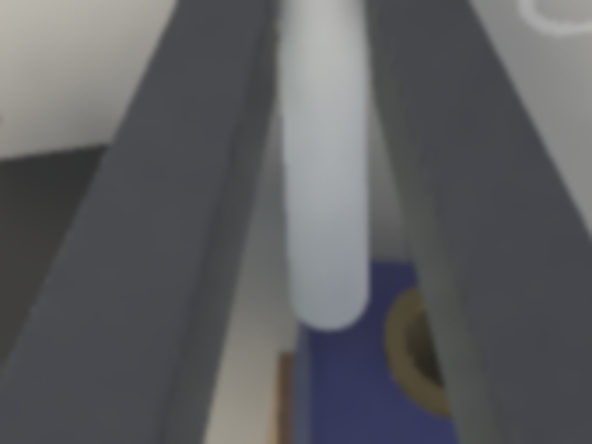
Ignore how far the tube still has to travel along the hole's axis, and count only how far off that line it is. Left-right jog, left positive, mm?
-18 mm
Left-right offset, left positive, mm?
18 mm
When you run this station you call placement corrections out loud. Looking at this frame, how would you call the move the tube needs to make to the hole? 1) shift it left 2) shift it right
2
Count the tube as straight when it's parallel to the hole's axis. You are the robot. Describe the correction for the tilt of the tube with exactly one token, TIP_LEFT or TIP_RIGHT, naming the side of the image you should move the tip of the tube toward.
TIP_LEFT
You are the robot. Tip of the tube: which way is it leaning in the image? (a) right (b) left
a
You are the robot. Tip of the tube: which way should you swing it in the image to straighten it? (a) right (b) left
b
